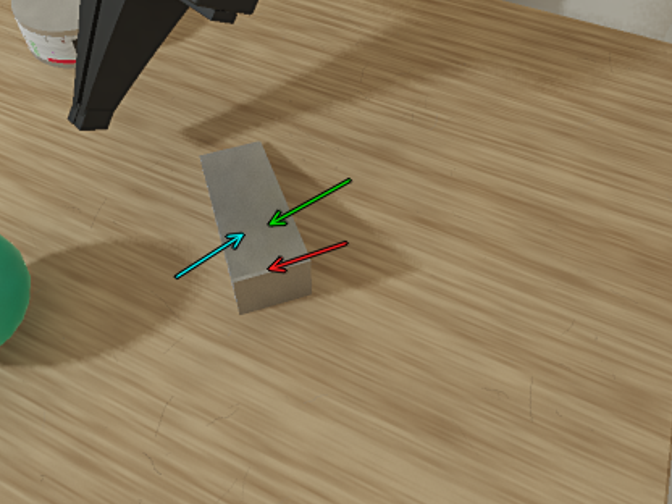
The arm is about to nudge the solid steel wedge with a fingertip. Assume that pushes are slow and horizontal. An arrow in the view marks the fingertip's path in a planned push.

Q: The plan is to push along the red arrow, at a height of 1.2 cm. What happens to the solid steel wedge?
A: It slides, and turns clockwise by about 25° (seen from above).
